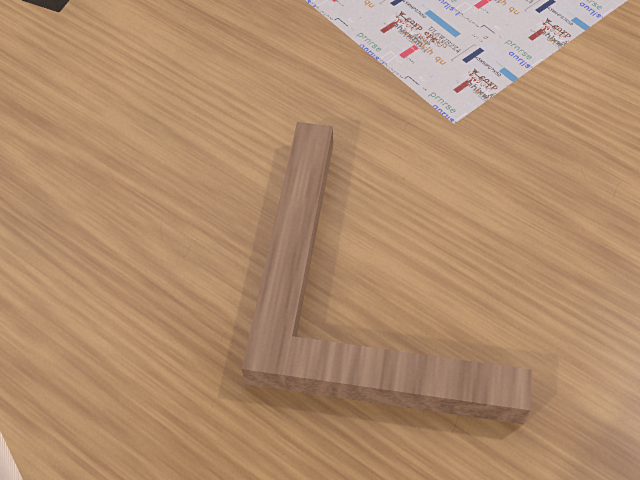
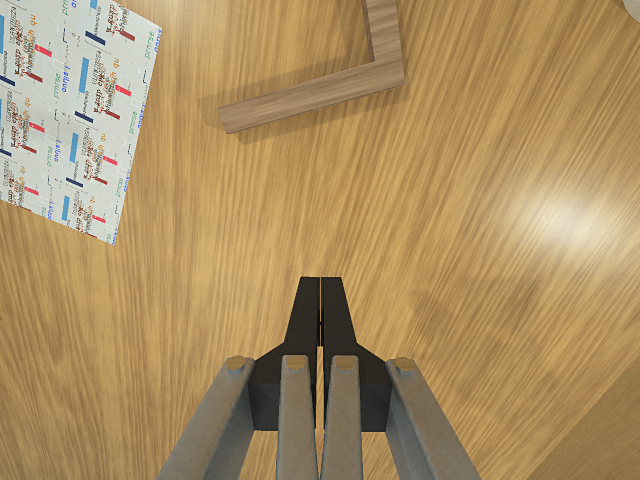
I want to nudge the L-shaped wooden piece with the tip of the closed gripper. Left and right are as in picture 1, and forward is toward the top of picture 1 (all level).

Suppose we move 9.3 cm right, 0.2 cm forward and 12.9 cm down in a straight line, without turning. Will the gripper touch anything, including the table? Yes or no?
No
